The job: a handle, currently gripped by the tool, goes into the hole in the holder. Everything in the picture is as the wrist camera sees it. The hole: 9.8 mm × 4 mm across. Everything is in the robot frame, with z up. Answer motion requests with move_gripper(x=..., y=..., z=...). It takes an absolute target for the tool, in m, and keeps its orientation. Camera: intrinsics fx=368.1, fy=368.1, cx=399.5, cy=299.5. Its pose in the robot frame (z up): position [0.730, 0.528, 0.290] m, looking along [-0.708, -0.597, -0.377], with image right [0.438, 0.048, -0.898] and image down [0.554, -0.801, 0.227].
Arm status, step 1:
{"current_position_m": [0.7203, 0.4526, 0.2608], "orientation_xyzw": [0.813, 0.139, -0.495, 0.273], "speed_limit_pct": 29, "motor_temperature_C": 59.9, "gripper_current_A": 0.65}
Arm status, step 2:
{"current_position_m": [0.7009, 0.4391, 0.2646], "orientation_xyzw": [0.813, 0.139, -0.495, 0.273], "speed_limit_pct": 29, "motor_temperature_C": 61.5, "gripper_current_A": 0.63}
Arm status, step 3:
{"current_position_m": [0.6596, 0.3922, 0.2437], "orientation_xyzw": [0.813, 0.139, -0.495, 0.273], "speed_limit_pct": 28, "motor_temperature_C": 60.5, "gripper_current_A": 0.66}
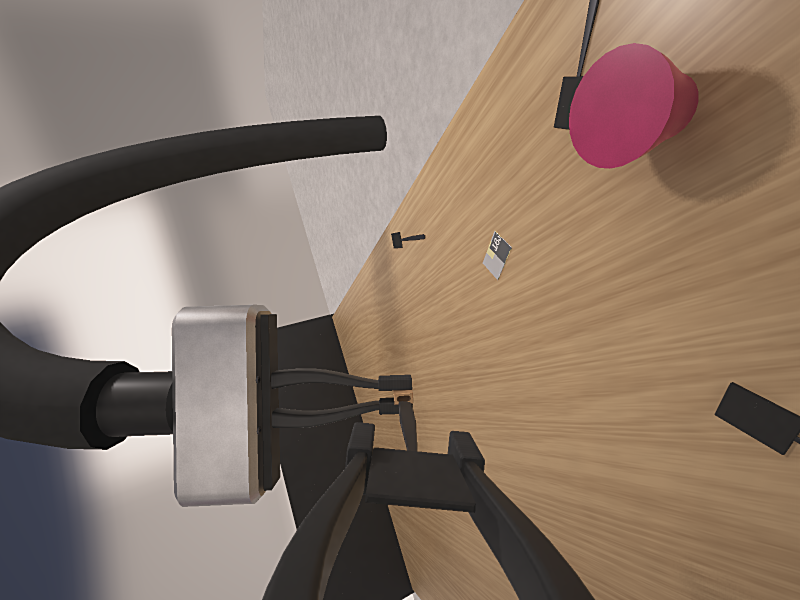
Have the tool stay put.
move_gripper(x=0.6596, y=0.3922, z=0.2437)
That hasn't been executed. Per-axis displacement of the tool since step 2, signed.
[-0.0413, -0.0469, -0.0209]
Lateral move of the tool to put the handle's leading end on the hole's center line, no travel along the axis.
move_gripper(x=0.6607, y=0.3906, z=0.2444)
